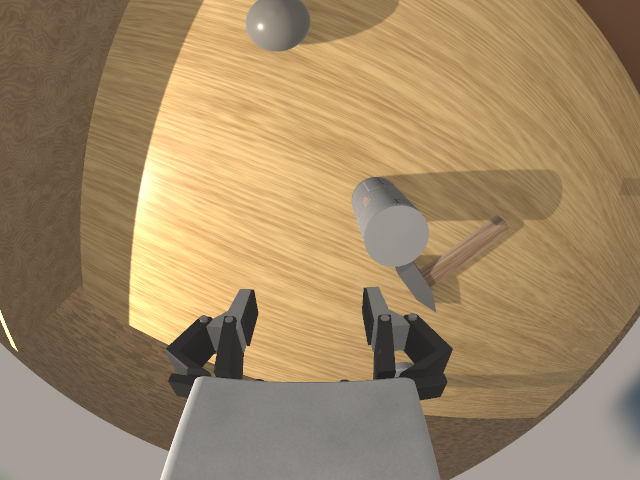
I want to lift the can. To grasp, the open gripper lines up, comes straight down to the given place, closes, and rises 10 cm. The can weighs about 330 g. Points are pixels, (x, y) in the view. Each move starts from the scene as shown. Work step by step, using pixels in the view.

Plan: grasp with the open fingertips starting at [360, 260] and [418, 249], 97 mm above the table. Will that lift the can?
Way in: clear.
The fingers overlap it by 25 mm from their tips.
They only catch its edge, so the first finger pushes it aside.
Answer: No.

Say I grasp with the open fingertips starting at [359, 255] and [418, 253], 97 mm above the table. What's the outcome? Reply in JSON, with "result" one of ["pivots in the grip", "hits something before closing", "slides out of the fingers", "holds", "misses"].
Way in: clear.
The fingers overlap it by 25 mm from their tips.
They meet a corner or a slope.
That's too steep for friction to hold.
Answer: {"result": "slides out of the fingers"}
